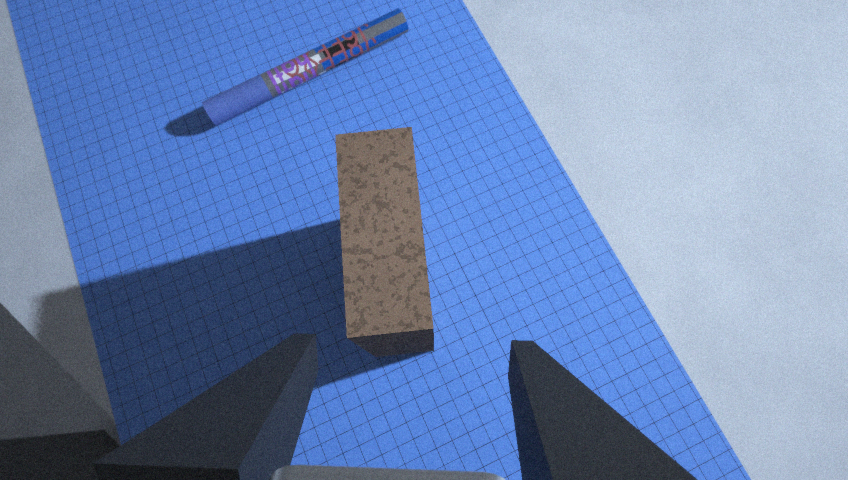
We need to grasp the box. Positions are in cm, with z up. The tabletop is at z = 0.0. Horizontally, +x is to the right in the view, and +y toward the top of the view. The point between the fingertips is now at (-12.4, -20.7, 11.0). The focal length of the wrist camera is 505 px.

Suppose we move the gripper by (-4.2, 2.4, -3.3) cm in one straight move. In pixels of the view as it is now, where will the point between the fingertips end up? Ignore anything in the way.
(316, 302)

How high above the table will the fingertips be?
7.7 cm

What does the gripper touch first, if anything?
The box

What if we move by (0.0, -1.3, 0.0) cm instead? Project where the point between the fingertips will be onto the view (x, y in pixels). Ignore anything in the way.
(412, 395)

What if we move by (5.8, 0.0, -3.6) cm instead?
(559, 361)
